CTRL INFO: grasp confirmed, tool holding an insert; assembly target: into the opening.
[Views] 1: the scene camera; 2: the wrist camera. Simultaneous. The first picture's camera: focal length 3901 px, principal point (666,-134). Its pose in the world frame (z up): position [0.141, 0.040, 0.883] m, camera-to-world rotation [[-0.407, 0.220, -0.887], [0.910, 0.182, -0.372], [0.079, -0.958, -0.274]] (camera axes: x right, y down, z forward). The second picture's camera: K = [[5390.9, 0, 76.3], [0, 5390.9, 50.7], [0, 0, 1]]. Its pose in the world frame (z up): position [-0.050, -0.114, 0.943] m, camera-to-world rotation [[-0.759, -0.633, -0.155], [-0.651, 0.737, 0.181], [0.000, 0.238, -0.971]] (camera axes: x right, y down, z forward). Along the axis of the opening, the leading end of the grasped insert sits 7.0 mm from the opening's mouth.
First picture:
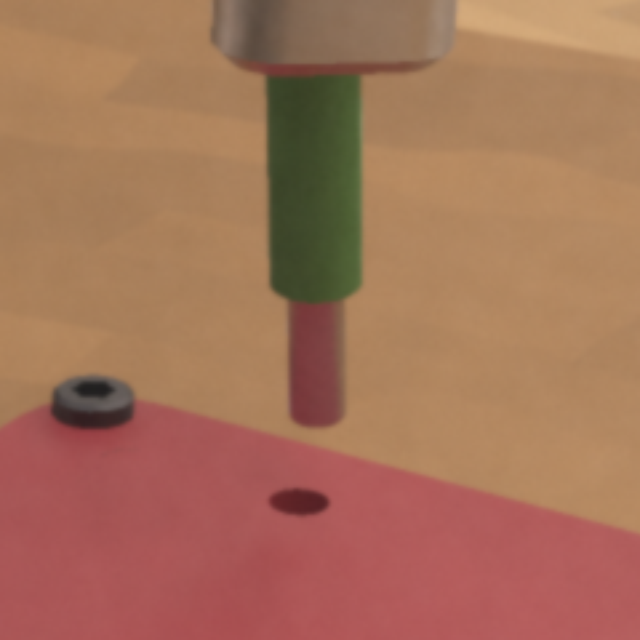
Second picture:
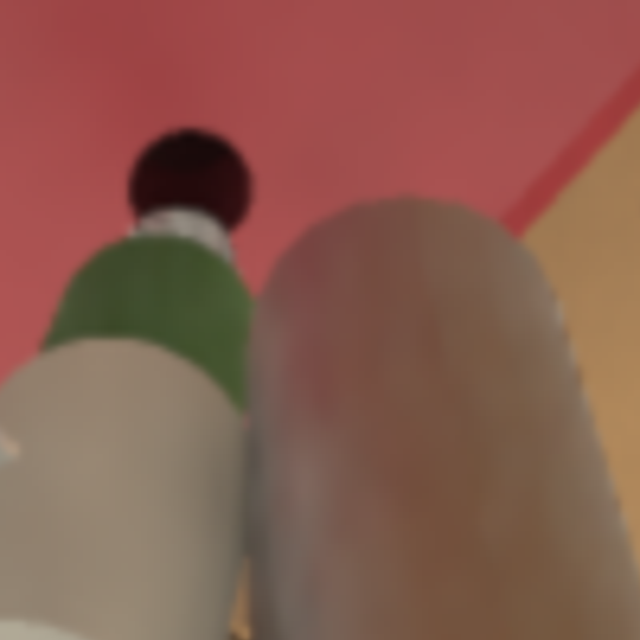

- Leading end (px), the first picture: (317,414)
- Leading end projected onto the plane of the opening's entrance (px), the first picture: (312,504)
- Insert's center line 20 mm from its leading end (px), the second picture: (136,398)
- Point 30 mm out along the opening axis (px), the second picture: (211,455)
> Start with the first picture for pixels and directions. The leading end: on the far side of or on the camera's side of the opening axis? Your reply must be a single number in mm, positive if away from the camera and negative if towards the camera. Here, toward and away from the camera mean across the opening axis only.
-0.4
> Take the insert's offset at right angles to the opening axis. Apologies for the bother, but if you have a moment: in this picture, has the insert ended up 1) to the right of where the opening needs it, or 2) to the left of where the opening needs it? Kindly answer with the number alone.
1
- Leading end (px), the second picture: (178,267)
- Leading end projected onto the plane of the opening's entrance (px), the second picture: (174,212)
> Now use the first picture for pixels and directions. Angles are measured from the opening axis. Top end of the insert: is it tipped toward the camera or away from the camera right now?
toward
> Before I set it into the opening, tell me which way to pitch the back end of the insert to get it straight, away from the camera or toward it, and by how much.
Away from the camera by 6°
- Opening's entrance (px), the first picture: (299,501)
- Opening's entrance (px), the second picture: (190,189)
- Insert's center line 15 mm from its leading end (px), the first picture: (315,224)
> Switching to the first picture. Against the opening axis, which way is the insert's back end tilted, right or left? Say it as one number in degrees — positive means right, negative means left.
-4
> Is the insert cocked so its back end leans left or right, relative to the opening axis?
Left
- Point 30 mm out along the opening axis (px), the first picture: (322,106)
